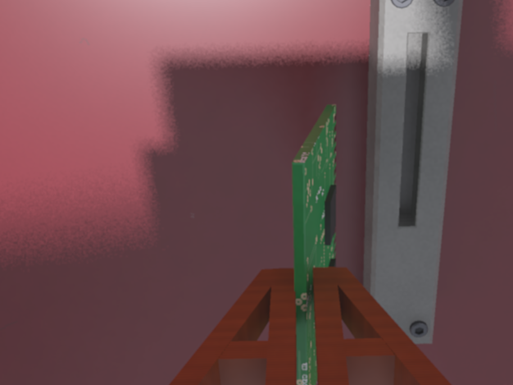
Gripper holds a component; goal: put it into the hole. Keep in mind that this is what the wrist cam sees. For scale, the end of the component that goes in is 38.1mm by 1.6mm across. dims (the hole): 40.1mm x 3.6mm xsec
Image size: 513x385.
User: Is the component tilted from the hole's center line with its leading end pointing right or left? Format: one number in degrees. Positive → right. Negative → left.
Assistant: 6
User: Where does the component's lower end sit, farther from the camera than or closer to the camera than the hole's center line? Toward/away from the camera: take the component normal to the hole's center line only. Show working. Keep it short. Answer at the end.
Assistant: Leading end at (331, 203), hole at (412, 137)
Gap along the axis ≈ 7.2 mm
Pushed straight in, it lands at (329, 186)
Its miss has a component of 26.2 px farther from the camera
Scale that way ≈ 4.57 px/mm
Offset = 26.2 / 4.57 = 5.7 mm
Answer: farther
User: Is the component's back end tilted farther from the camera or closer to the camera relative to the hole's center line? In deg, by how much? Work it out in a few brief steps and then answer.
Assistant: Leading end at (331, 203)
30 mm back along its center line: (311, 266)
If it were straight, that would be at (341, 294)
The difference has a component of 31.8 px closer to the camera
At about 5.55 px/mm, that's 31.8 / 5.55 = 5.7 mm
Its back end leans asin(5.7 / 30) = 11° that way, so its leading end points farther from the camera
Answer: closer, 11°
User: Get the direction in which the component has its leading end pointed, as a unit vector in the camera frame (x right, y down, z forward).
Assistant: [0.16, -0.33, 0.93]
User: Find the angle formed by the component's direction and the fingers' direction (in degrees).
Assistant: 11°
